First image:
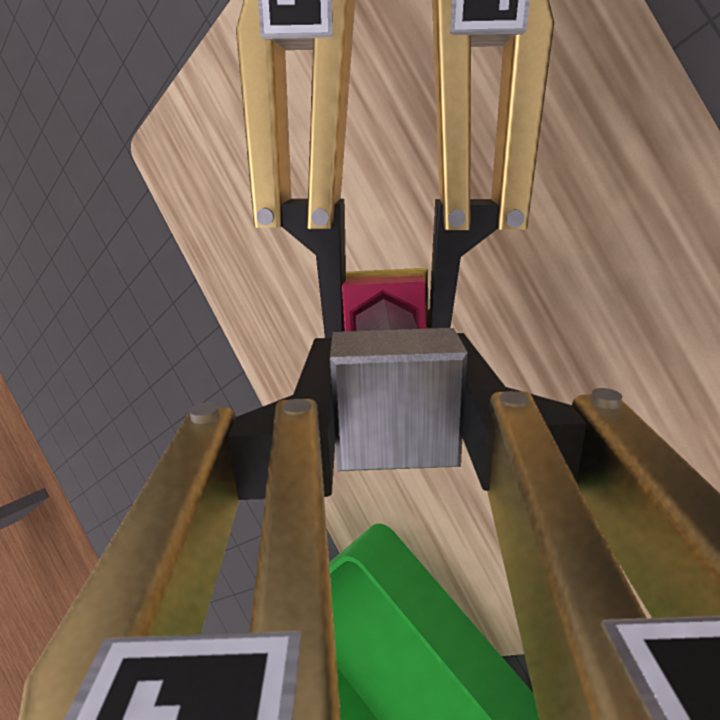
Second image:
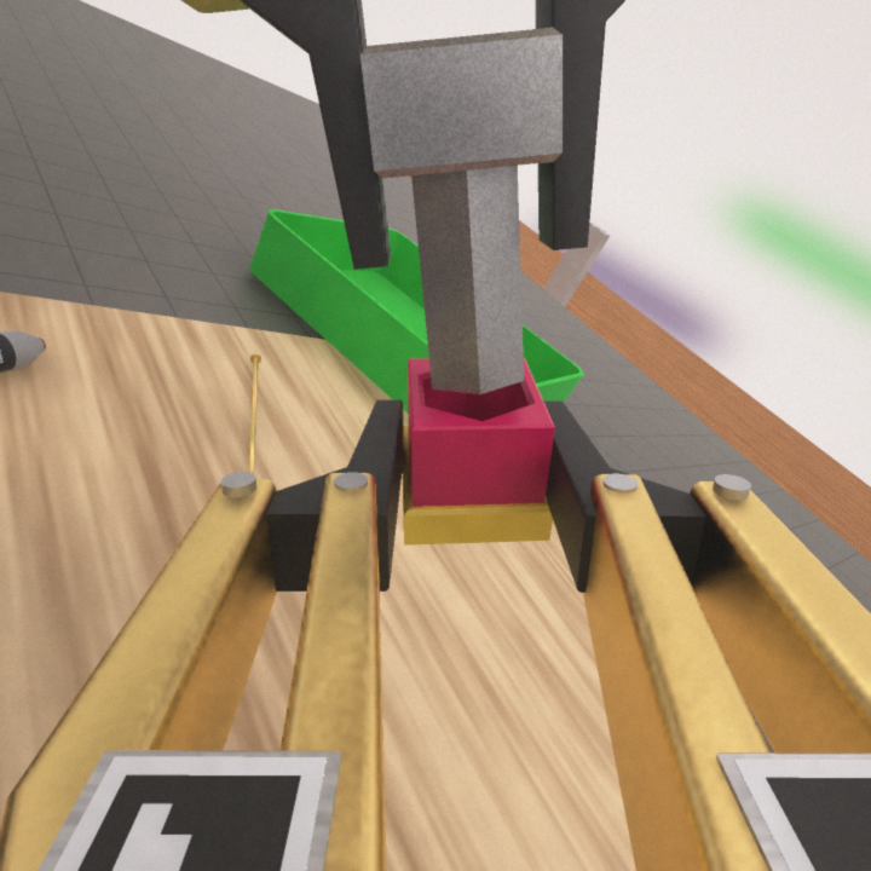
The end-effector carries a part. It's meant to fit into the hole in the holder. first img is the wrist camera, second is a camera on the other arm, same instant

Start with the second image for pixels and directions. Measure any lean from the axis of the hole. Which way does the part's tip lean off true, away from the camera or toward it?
Toward
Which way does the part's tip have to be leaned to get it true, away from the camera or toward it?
Away
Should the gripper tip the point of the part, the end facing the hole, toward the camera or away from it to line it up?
Away from it
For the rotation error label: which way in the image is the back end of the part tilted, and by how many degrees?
Left, 6.6°
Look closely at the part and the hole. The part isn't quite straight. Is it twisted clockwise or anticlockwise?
clockwise
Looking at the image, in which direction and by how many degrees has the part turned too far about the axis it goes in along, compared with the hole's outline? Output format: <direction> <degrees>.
clockwise 1.7
